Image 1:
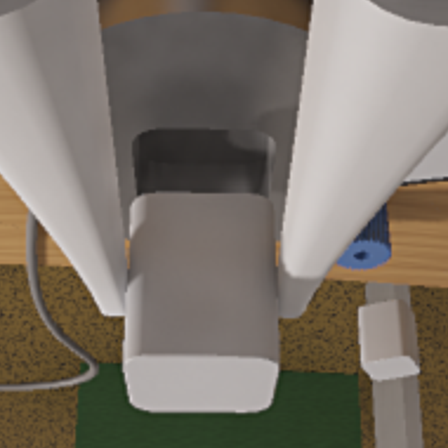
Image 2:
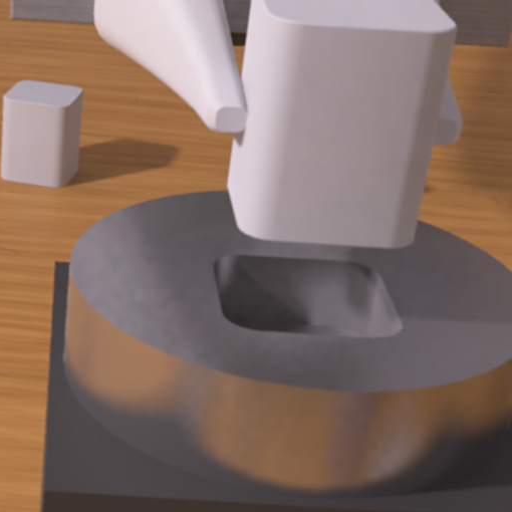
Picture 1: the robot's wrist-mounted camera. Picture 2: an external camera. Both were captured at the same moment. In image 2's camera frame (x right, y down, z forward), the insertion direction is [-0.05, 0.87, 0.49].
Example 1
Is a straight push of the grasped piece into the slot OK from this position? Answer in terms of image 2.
Yes. It's lined up and straight, so guide it straight in.
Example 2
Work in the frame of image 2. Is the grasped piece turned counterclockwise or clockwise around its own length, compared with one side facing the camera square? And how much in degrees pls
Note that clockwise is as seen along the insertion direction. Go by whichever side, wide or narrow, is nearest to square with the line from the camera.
12 degrees counterclockwise
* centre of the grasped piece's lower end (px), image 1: (202, 230)
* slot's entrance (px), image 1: (203, 172)
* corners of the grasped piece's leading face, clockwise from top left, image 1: (129, 191), (276, 193), (265, 265), (138, 264)
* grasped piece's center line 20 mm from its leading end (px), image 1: (201, 327)
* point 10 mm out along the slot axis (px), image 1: (203, 215)
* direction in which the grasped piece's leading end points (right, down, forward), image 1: [0.01, -0.94, 0.35]
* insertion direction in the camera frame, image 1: [0.02, -0.94, 0.35]
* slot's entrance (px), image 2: (303, 293)
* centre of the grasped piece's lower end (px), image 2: (316, 211)
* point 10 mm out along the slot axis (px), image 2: (313, 234)
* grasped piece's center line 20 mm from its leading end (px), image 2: (338, 80)
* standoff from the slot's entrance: 13.6 mm
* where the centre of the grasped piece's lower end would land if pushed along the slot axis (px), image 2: (303, 293)
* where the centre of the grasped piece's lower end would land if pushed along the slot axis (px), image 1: (203, 171)
